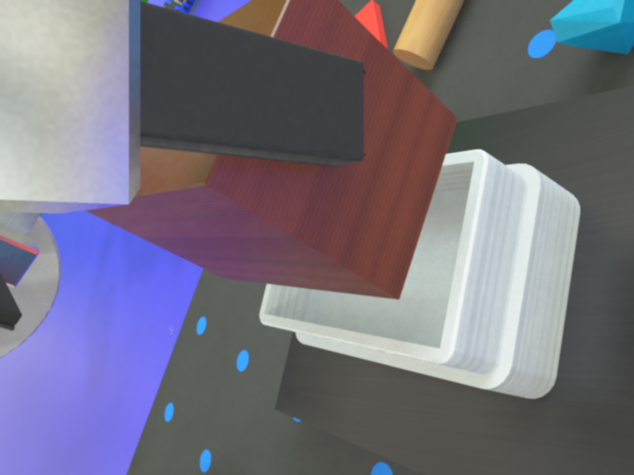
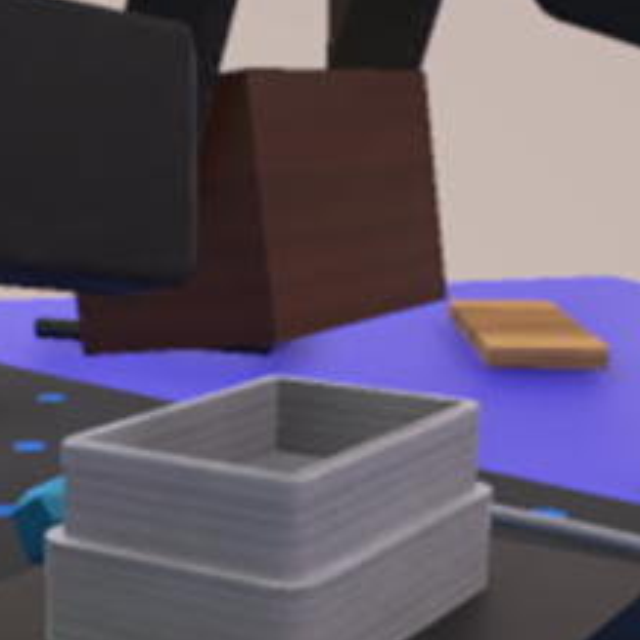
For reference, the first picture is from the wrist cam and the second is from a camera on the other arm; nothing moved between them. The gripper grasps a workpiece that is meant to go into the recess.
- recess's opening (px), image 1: (352, 249)
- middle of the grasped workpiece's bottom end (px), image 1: (324, 211)
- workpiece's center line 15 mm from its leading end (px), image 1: (249, 162)
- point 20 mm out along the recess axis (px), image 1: (257, 213)
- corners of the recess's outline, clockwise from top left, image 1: (295, 185), (474, 161), (439, 348), (264, 313)
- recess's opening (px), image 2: (282, 419)
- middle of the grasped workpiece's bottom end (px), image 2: (275, 326)
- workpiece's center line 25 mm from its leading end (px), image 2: (251, 115)
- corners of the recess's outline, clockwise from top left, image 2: (79, 439), (277, 377), (464, 402), (289, 474)
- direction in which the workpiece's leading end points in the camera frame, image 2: [0.12, 0.98, 0.17]
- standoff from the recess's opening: 10.4 mm
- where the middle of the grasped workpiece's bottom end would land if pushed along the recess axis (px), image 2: (273, 411)
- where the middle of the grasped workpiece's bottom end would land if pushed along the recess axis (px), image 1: (370, 230)
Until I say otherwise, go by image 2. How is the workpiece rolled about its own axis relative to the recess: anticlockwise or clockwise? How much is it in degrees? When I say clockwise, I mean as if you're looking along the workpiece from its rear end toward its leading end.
0 degrees
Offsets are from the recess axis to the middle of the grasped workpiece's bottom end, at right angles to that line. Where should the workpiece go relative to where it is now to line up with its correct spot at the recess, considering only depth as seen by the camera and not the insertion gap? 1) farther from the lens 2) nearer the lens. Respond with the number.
2
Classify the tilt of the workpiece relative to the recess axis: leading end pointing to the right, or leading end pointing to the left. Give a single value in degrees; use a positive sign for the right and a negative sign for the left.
+8
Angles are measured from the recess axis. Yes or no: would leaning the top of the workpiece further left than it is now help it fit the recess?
no
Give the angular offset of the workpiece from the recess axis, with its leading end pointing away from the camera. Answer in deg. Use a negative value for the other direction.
-5
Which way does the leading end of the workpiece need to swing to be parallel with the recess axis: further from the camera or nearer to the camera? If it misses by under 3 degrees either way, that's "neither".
further
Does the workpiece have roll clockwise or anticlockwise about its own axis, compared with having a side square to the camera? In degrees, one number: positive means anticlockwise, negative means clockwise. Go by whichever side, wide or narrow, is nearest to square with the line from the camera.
-31
